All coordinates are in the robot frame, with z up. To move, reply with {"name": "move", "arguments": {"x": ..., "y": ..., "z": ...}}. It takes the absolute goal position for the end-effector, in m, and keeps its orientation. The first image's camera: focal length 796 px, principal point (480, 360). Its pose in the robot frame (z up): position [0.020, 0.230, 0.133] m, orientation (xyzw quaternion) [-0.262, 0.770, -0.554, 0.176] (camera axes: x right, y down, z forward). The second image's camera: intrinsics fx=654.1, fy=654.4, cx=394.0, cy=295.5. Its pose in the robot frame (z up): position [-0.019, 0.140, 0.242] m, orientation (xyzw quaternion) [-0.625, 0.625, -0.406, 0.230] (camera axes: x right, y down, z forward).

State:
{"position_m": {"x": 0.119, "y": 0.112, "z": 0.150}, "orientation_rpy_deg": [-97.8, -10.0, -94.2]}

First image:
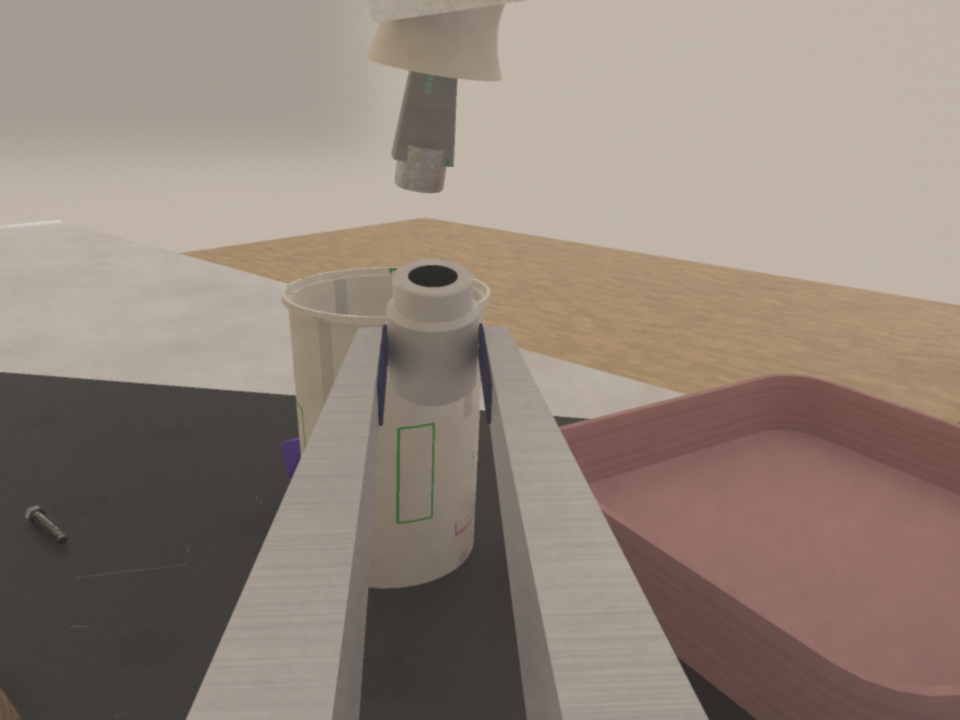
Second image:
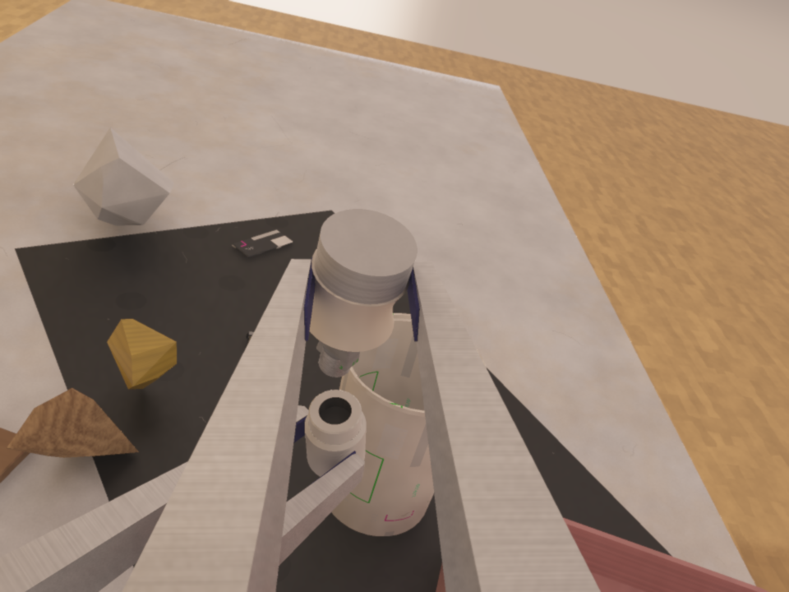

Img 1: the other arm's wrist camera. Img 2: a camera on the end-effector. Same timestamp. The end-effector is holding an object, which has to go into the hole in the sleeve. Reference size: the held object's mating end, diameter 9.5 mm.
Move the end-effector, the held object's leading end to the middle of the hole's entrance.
{"name": "move", "arguments": {"x": 0.118, "y": 0.109, "z": 0.132}}

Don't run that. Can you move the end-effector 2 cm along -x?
{"name": "move", "arguments": {"x": 0.099, "y": 0.112, "z": 0.150}}
